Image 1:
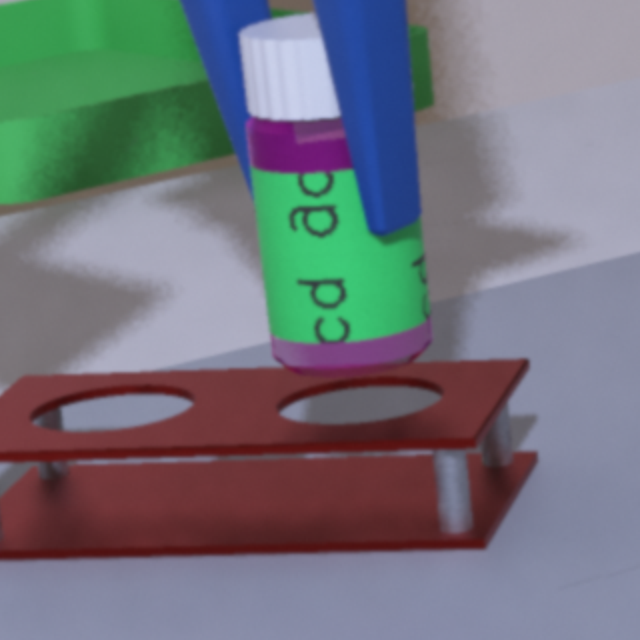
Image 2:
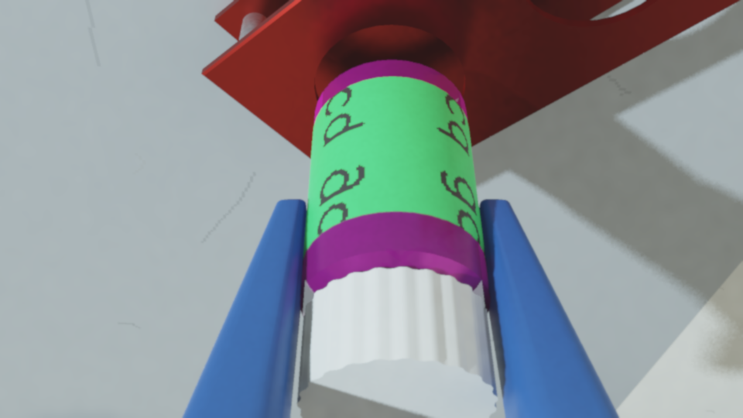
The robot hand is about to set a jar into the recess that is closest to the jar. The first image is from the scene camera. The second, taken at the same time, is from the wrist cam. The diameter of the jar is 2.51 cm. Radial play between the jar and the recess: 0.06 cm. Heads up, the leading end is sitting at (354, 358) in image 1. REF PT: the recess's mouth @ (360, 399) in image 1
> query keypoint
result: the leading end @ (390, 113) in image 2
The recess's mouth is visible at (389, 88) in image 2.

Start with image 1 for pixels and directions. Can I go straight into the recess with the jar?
Yes. It's lined up and straight, so slide it straight in.
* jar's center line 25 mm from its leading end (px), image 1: (337, 201)
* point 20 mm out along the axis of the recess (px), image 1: (347, 275)
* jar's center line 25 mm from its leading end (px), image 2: (392, 229)
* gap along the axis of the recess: 6.8 mm
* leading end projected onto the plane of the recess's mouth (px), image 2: (389, 86)
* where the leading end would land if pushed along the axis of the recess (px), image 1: (358, 400)
